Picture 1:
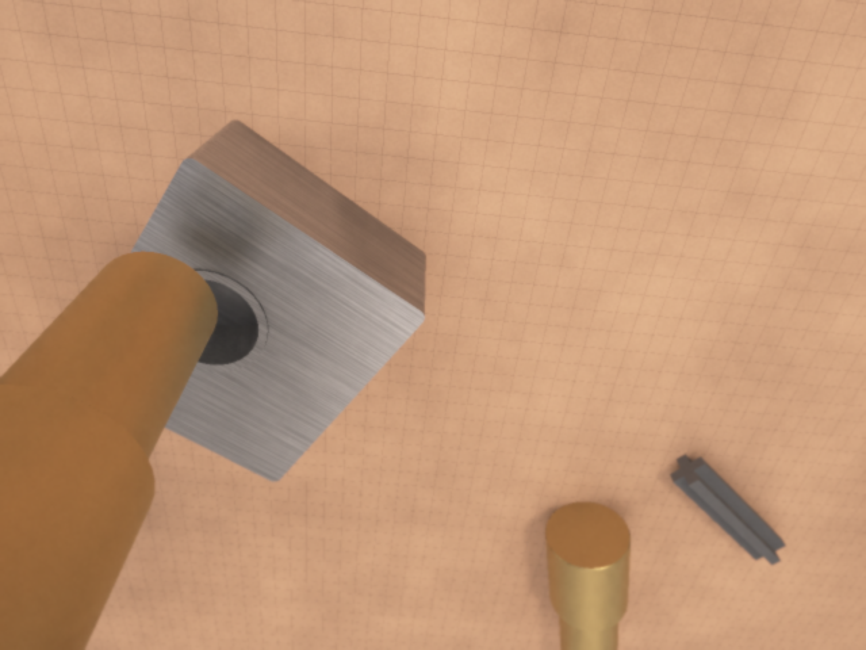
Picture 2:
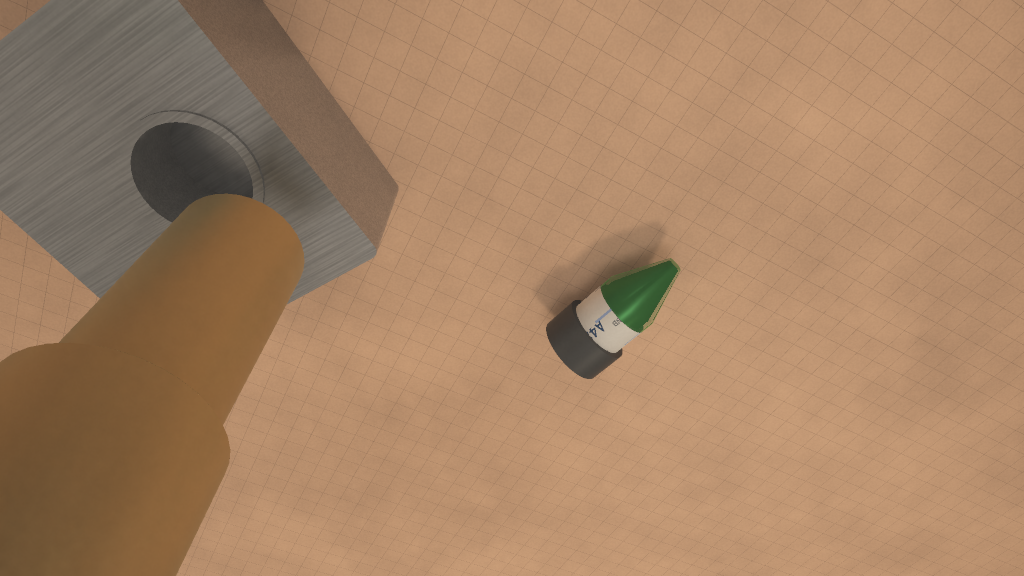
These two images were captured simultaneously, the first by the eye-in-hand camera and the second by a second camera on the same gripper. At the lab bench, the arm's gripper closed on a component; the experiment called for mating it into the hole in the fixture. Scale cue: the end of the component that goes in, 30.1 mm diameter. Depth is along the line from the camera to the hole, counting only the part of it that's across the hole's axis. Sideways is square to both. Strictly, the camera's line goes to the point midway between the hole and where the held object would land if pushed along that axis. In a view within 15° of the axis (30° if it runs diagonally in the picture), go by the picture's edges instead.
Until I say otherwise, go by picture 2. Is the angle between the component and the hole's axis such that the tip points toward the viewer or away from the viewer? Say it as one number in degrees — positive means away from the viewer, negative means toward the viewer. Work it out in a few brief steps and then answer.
Tip at (243, 246)
50 mm back along its center line: (140, 391)
If it were straight, that would be at (144, 385)
The difference has a component of 7.5 px away from the viewer
At about 4.14 px/mm, that's 7.5 / 4.14 = 1.8 mm
Its back end leans asin(1.8 / 50) = 2° that way, so its tip points toward the viewer
=> -2
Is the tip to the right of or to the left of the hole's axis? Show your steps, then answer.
Tip at (243, 246), hole at (192, 179)
Gap along the axis ≈ 23.3 mm
Pushed straight in, it lands at (273, 204)
Its miss has a component of 77.5 px to the right
Scale that way ≈ 4.04 px/mm
Offset = 77.5 / 4.04 = 19.2 mm
=> right
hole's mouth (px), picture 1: (207, 323)
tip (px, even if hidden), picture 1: (160, 300)
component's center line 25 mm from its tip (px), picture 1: (121, 356)
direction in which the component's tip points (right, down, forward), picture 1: [-0.04, -0.53, 0.85]
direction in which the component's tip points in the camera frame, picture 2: [0.01, -0.56, 0.83]
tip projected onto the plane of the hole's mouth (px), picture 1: (191, 261)
